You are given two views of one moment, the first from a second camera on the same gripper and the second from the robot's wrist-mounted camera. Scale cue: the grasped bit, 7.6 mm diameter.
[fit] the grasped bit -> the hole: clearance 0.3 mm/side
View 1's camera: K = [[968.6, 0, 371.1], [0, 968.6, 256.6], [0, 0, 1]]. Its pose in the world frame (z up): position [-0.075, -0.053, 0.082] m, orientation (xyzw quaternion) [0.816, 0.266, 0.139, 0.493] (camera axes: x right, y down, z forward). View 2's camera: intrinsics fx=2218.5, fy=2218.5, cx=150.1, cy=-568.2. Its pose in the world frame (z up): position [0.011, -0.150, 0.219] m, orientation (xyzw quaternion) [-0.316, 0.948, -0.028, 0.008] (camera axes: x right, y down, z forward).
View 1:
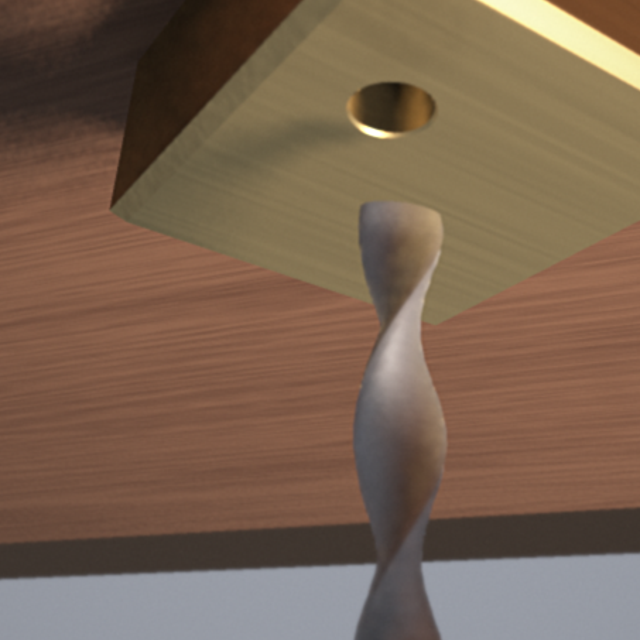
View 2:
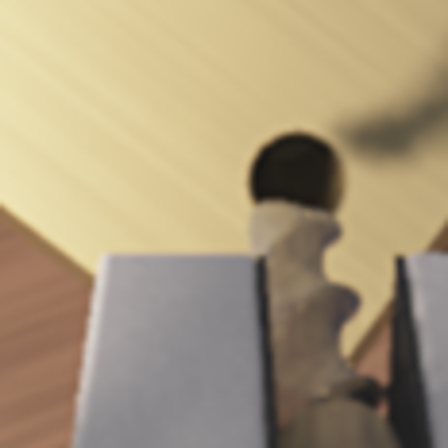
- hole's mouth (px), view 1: (392, 110)
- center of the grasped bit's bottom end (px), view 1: (400, 211)
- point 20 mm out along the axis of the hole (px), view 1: (386, 295)
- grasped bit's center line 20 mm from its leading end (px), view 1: (399, 425)
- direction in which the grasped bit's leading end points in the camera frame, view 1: [0.02, -0.89, 0.45]
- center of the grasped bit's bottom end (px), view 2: (294, 227)
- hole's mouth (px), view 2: (297, 182)
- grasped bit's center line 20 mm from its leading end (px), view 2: (308, 301)
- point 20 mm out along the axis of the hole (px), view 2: (315, 254)
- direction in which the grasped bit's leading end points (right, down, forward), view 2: [0.01, 0.09, 1.00]
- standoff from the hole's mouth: 11.7 mm
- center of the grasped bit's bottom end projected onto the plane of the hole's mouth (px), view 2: (285, 187)
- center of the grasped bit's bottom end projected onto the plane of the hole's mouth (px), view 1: (403, 108)
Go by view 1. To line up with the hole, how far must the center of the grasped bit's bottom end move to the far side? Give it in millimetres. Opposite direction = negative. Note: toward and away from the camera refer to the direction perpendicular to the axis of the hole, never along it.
+0.4
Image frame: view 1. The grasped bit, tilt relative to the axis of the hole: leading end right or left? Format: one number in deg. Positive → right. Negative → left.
-1
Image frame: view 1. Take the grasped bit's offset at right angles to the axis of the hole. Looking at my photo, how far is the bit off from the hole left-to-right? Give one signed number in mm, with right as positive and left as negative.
+1.1 mm
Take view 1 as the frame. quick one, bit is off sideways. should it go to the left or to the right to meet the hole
to the left
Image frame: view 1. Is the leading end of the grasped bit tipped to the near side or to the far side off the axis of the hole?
near side
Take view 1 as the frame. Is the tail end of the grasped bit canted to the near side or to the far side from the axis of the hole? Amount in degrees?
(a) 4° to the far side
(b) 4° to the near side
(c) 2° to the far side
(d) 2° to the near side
c
